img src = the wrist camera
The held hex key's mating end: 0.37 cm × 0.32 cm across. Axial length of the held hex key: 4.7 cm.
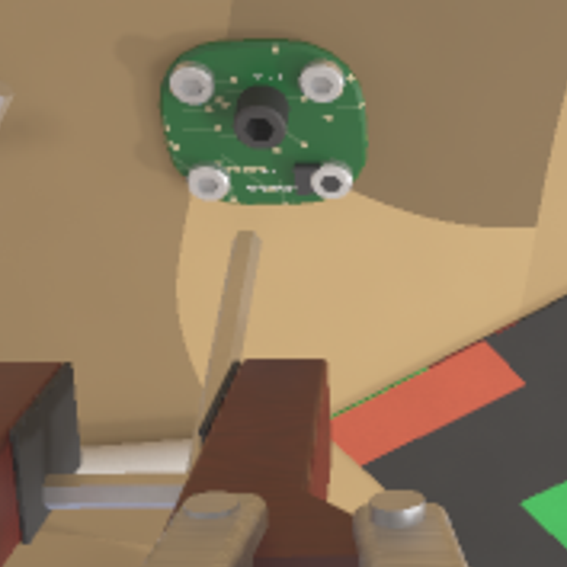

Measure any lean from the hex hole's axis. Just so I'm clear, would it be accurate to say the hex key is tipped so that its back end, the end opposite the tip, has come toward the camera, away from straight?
Yes
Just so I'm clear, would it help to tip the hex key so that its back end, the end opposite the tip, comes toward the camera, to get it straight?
No
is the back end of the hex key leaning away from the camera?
no
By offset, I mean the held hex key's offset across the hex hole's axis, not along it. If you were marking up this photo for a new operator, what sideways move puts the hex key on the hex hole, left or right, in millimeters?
Left, 0.8 mm
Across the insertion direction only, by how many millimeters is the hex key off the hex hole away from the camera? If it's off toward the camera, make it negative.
-0.9 mm
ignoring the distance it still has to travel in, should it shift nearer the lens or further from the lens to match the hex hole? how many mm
further from the lens, 0.9 mm
